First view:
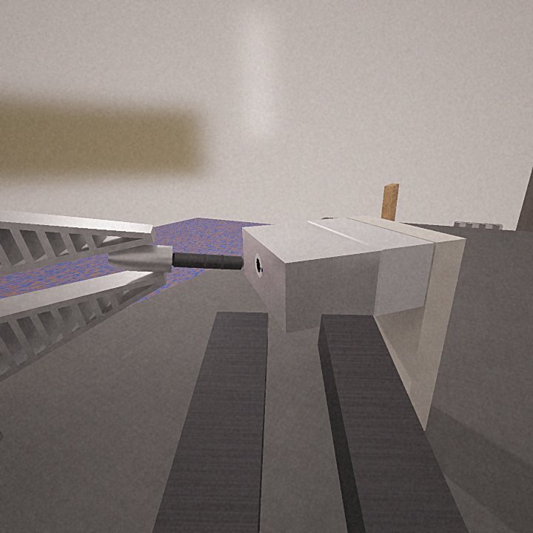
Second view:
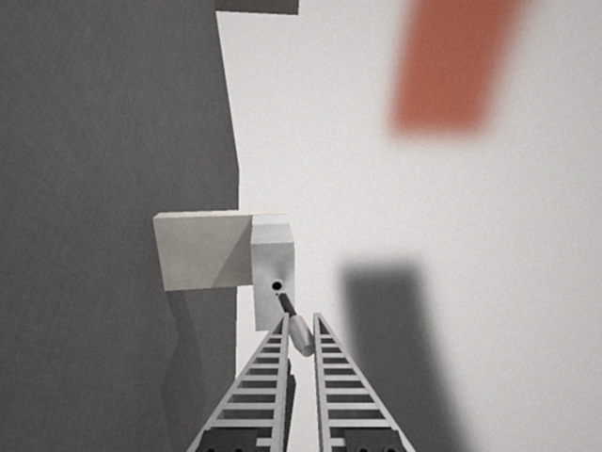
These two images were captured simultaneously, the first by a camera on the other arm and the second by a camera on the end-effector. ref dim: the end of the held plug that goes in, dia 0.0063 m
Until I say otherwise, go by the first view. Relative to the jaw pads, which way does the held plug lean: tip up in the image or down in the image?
down
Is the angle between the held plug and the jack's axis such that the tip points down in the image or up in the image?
down
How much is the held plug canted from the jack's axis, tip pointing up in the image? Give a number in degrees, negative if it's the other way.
-10
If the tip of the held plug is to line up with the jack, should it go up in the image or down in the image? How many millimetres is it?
down, 2 mm
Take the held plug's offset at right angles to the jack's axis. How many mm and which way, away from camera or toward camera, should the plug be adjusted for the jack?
4 mm away from the camera.
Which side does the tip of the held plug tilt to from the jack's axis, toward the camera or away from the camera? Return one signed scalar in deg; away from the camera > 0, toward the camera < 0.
+3
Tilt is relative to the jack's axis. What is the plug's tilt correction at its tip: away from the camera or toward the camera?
The tip needs 3° toward the camera.
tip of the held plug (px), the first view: [242, 263]
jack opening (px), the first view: [258, 265]
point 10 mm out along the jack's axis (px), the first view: [237, 268]
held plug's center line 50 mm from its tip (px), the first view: [116, 256]
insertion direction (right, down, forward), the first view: [0.94, -0.13, 0.30]
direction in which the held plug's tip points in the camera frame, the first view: [0.93, 0.05, 0.36]
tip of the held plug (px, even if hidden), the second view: [282, 296]
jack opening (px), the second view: [276, 286]
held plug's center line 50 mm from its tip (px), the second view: [306, 347]
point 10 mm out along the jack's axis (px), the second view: [277, 293]
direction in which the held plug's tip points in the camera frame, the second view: [-0.30, -0.29, 0.91]
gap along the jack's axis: 8 mm
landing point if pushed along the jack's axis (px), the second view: [281, 289]
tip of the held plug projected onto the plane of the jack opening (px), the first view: [259, 260]
